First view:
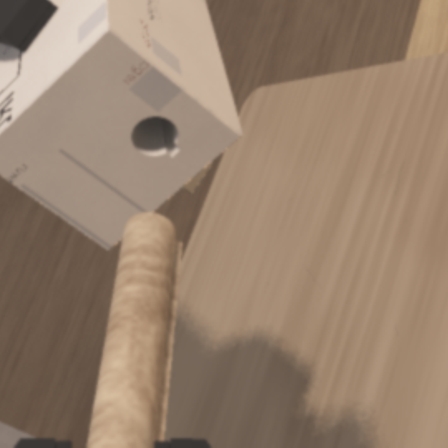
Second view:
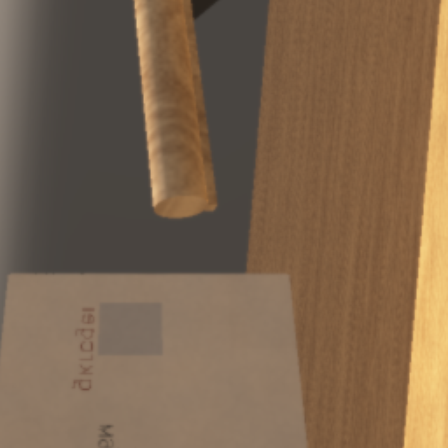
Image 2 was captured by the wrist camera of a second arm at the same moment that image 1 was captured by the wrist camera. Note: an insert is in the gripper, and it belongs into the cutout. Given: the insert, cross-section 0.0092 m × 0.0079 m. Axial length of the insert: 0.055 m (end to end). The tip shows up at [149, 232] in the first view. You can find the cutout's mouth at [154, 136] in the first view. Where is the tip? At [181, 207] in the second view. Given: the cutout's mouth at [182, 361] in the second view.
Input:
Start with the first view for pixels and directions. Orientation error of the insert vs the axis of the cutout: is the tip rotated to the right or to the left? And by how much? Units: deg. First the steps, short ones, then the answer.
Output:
Tip at [149, 232]
30 mm back along its center line: [126, 399]
If it were straight, that would be at [167, 391]
The difference has a component of 41.6 px to the left
At about 7.98 px/mm, that's 41.6 / 7.98 = 5.2 mm
Its rear end leans asin(5.2 / 30) = 10° that way, so its tip points to the right
Final answer: 10° right
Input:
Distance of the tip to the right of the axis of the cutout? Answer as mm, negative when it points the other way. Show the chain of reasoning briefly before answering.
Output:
Tip at [149, 232], cutout at [154, 136]
Gap along the axis ≈ 21.5 mm
Pushed straight in, it lands at [140, 149]
Its miss has a component of 15.5 px to the left
Scale that way ≈ 5.77 px/mm
Offset = 15.5 / 5.77 = 2.7 mm
Final answer: -2.7
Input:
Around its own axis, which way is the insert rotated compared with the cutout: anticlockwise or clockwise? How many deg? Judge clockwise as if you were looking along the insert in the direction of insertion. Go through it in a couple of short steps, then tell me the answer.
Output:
Across its tip, its midline runs from [124, 218] to [175, 245]
Matched to the cutout, that would run from [128, 214] to [171, 249]
So it's rolled about 14° anticlockwise
Final answer: 14° anticlockwise
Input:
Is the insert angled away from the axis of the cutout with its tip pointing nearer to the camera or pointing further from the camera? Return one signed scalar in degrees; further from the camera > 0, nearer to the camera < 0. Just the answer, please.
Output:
-2
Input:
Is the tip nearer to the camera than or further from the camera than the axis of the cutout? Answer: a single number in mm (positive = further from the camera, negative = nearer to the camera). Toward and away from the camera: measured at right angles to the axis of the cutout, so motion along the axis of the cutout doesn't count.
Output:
2.5
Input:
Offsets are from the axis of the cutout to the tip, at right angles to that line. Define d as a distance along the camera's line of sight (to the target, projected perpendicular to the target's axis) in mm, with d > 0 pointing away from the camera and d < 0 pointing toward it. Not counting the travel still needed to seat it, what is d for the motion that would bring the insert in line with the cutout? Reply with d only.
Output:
-2.5
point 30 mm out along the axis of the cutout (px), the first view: [171, 255]
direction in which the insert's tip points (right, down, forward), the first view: [0.11, -0.49, 0.86]
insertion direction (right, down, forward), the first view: [-0.06, -0.44, 0.89]
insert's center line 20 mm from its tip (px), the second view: [167, 87]
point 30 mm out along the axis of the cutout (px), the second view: [178, 172]
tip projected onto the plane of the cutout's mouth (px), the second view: [184, 349]
